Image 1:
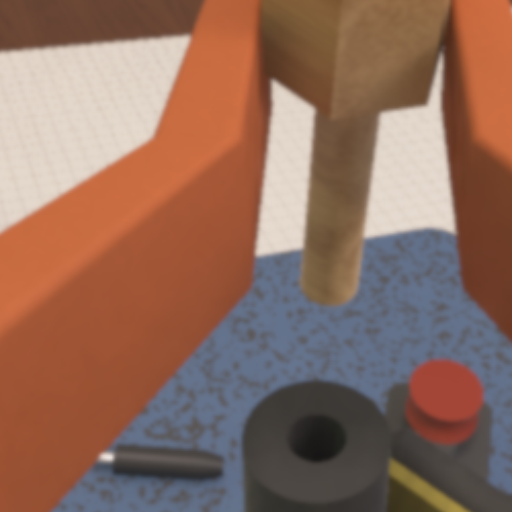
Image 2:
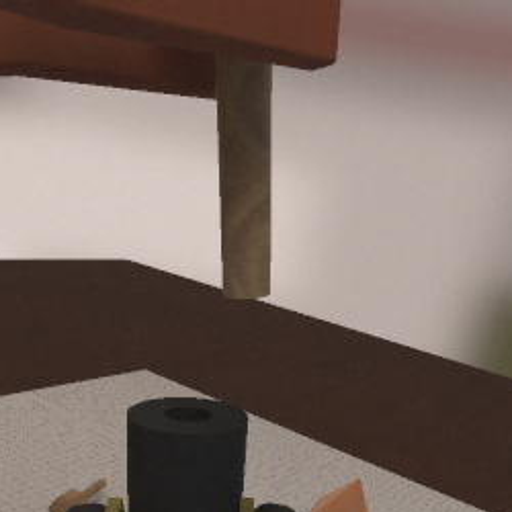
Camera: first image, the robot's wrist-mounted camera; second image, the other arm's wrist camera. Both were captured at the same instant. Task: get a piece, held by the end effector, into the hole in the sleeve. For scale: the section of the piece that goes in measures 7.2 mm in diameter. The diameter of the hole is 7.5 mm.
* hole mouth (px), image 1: [316, 437]
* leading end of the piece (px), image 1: [328, 283]
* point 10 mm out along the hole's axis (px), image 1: [318, 383]
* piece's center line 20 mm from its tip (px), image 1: [341, 167]
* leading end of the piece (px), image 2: [246, 293]
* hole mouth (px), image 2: [188, 414]
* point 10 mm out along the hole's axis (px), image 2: [190, 350]
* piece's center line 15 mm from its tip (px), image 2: [245, 182]
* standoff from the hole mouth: 18.4 mm
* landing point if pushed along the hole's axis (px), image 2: [238, 411]
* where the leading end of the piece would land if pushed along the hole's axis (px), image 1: [325, 385]
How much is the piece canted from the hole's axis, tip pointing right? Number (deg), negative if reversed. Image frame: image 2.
4.8
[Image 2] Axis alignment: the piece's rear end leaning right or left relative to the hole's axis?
left
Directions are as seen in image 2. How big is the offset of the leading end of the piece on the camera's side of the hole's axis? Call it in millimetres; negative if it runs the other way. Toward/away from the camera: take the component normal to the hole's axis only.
-3.1
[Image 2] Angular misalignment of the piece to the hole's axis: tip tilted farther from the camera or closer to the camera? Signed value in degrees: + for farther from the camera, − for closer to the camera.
5.9
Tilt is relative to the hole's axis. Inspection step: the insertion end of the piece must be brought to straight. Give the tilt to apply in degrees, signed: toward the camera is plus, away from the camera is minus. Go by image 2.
5.9°
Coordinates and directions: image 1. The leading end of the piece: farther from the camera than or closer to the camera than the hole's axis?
farther
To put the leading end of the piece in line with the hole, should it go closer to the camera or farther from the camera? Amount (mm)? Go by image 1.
8.6 mm closer
